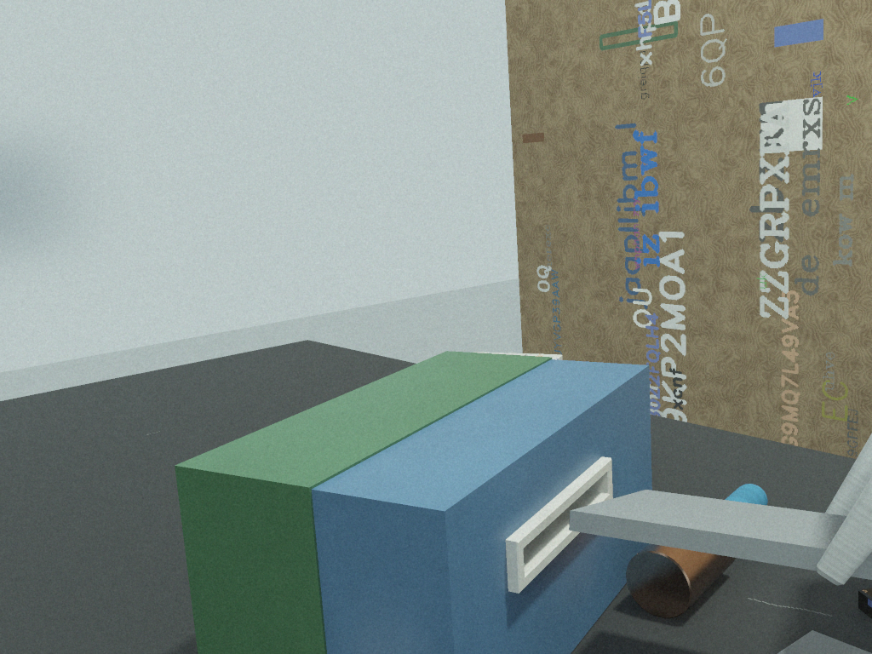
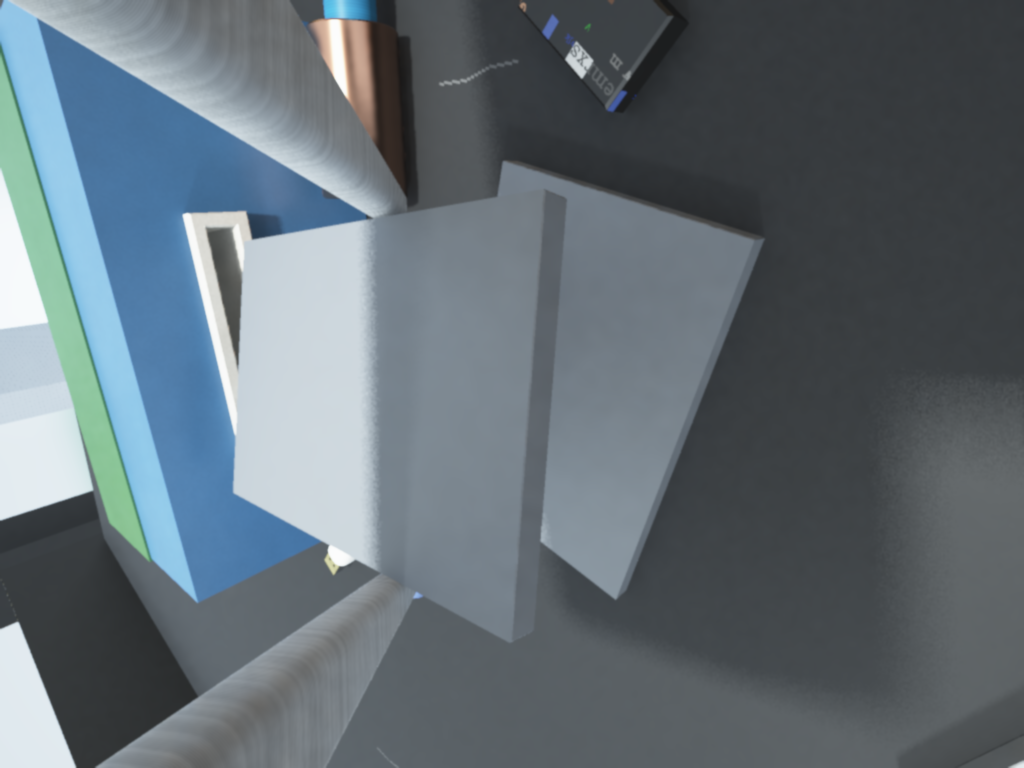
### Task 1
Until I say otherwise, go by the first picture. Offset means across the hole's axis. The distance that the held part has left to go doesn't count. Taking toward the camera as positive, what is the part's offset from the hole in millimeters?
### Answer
6 mm
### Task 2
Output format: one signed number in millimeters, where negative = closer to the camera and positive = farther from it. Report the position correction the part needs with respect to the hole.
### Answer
6
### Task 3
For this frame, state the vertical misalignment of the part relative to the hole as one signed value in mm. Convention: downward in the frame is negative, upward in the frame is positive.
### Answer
+5 mm
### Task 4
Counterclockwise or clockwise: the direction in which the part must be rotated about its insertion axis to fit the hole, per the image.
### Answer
counterclockwise
